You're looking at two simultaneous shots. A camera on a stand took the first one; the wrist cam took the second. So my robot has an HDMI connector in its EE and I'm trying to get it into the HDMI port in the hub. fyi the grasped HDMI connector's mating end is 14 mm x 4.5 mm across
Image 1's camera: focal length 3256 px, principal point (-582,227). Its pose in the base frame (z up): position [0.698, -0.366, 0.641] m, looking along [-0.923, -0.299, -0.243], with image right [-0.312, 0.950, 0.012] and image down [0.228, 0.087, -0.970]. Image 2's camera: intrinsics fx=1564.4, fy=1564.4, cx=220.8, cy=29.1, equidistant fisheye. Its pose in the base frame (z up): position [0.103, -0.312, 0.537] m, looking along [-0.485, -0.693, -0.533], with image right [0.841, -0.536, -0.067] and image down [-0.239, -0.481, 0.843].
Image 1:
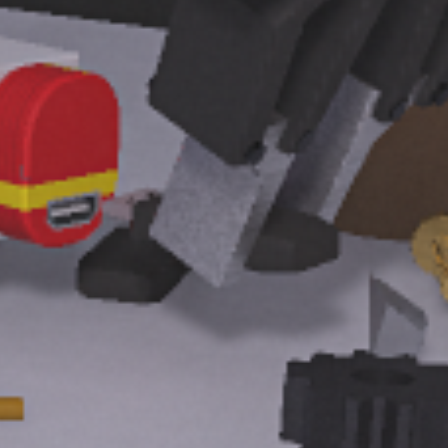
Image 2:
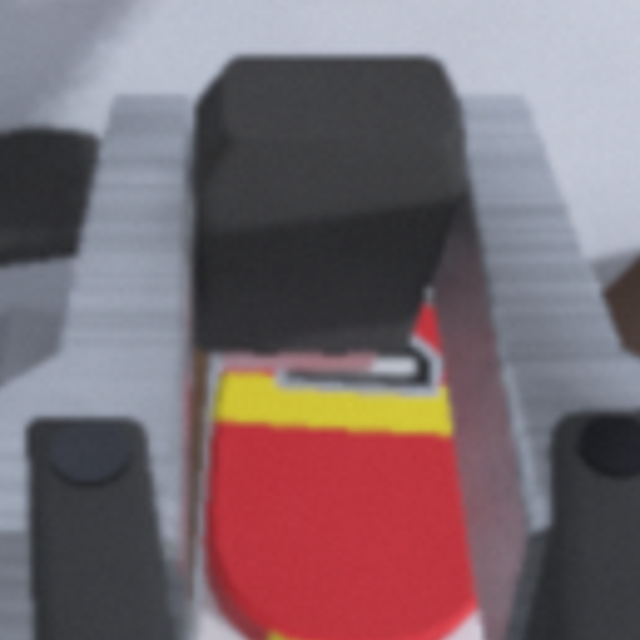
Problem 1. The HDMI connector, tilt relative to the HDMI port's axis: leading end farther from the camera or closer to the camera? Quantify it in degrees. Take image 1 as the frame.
Closer, 1°
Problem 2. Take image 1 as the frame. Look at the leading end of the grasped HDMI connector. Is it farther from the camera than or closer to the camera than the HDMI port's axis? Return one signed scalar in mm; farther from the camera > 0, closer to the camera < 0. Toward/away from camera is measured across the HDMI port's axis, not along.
6
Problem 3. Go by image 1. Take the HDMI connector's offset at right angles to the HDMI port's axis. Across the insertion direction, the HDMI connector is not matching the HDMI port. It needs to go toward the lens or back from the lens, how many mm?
Toward the lens, 6 mm.
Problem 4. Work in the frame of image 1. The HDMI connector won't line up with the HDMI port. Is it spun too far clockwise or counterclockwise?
It's spun 4° too far counterclockwise.
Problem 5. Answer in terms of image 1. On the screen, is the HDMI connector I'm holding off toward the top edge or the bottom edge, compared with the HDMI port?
top
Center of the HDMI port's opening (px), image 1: (73,211)
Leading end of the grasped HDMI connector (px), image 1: (124,204)
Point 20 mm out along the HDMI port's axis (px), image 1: (148,230)
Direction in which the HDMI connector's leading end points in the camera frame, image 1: [-0.62, -0.20, 0.76]
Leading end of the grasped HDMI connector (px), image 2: (296,348)
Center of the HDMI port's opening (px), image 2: (358,361)
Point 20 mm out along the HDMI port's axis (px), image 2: (384,282)
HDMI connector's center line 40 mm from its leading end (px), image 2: (329,150)
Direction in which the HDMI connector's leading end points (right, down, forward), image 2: [-0.01, 0.53, 0.85]
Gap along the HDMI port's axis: 8 mm
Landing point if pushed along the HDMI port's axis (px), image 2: (290,376)
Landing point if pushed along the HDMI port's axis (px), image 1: (95,196)
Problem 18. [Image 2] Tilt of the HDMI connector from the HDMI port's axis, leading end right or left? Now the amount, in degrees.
Right, 1°
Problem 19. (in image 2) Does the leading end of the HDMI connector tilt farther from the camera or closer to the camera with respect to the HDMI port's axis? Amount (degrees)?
0°
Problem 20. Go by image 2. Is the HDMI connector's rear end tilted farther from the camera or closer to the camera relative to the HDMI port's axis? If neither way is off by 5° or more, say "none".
none
